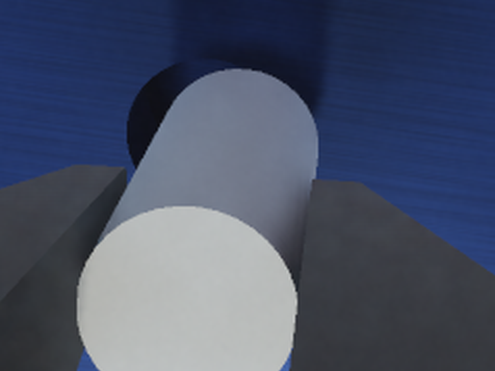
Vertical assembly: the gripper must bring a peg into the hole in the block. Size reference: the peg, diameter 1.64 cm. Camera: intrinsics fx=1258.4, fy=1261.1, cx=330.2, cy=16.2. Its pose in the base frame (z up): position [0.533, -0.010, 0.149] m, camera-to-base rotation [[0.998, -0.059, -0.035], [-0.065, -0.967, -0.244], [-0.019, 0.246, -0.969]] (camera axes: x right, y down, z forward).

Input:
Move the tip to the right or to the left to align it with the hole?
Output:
Left
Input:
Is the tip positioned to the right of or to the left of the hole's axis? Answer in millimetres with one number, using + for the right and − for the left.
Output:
+3.7
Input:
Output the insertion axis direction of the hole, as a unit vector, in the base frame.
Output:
[0.00, 0.00, -1.00]
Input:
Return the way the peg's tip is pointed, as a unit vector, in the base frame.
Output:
[0.01, -0.04, -1.00]
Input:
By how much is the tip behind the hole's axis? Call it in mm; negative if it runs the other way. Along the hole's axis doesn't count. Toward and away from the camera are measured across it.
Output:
-2.1
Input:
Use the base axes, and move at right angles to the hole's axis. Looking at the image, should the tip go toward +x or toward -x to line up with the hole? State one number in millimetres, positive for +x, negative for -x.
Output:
-4.2
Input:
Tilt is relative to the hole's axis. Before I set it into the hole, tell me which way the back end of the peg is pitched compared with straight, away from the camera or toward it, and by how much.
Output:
Toward the camera by 2°
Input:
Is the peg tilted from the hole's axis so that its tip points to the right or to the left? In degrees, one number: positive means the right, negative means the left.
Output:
+1
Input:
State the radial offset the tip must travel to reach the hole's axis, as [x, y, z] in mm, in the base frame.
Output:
[-4.2, -0.7, 0.0]
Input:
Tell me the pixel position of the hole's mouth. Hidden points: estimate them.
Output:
(206, 136)
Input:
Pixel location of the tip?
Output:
(239, 145)
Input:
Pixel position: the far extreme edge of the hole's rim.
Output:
(185, 207)
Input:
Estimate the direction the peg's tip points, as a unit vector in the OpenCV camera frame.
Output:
[0.03, -0.21, 0.98]
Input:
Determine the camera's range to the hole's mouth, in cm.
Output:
13.7 cm
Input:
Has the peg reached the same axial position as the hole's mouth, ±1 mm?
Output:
No
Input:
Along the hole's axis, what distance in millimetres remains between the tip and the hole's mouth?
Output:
5.4 mm
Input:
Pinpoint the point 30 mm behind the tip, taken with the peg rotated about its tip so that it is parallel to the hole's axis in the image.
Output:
(206, 274)
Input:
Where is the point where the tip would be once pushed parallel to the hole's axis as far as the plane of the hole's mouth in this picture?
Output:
(244, 128)
